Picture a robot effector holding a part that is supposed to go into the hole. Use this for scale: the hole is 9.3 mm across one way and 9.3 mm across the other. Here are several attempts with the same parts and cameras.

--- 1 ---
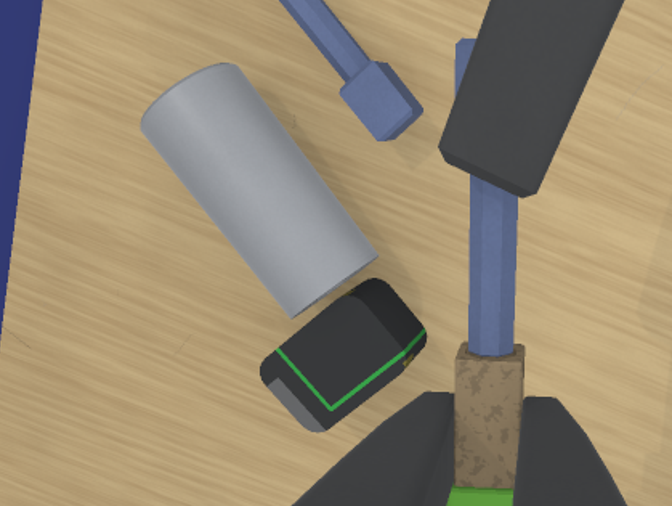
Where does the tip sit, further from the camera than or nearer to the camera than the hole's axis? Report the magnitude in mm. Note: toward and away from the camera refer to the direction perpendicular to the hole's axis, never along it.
0 mm
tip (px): [491, 350]
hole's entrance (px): [491, 351]

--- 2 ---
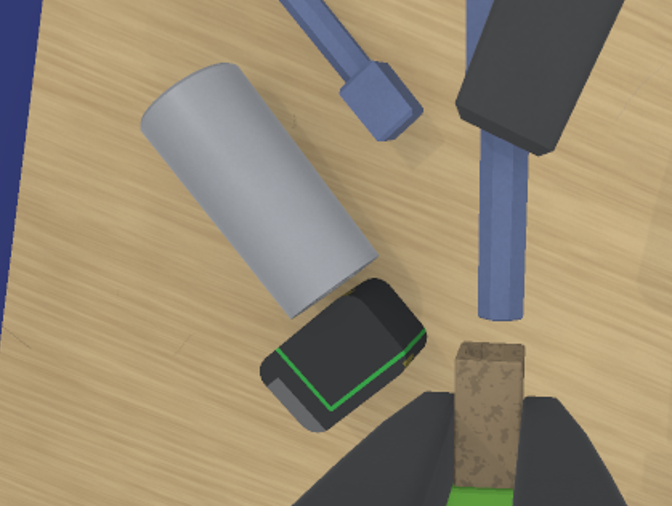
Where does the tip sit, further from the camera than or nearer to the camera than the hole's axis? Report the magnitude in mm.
0 mm
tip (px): [500, 316]
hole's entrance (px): [491, 351]

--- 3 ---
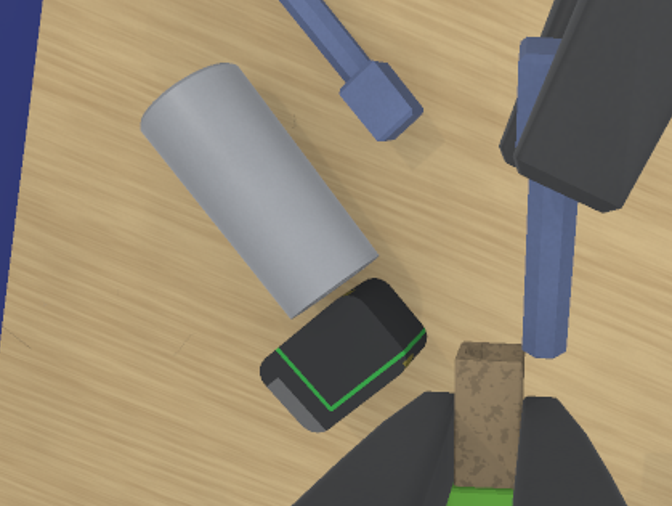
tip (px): [544, 347]
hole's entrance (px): [491, 351]

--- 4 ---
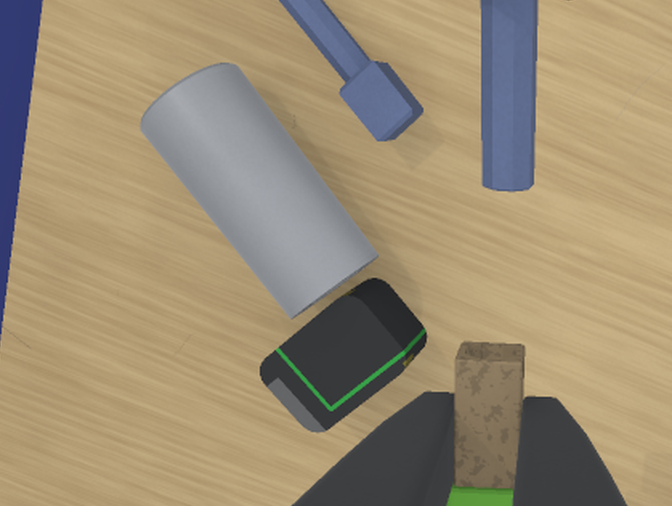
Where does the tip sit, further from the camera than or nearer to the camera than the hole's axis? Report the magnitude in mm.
nearer, 4 mm
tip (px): [508, 186]
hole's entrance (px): [491, 351]

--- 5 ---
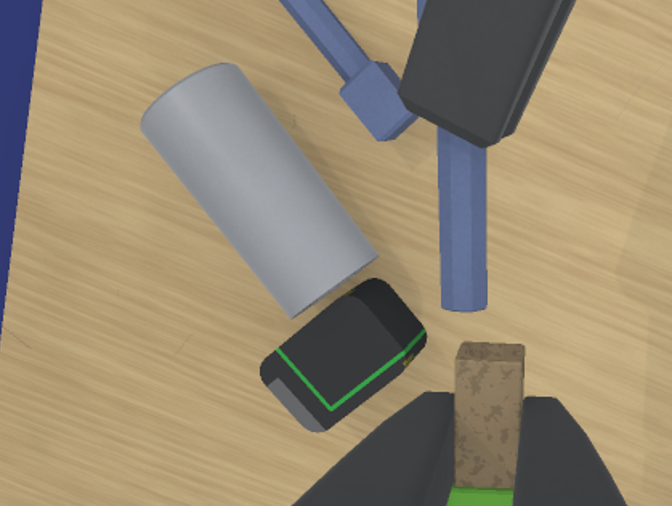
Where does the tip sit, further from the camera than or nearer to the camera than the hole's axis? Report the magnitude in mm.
further, 1 mm
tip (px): [464, 307]
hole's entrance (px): [491, 351]

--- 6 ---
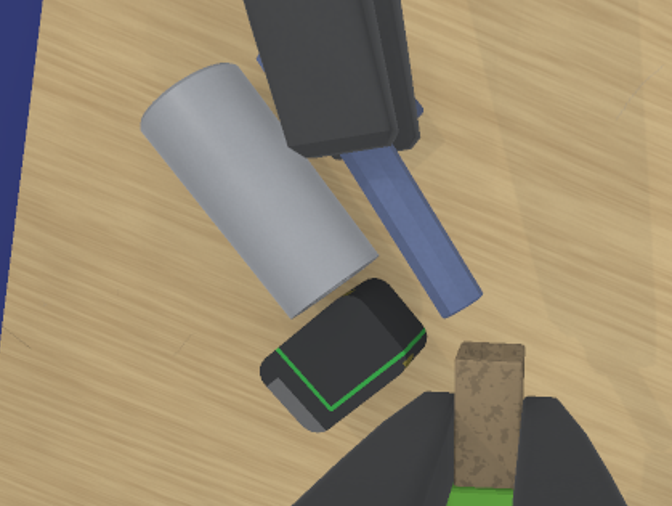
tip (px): [463, 307]
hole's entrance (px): [491, 351]
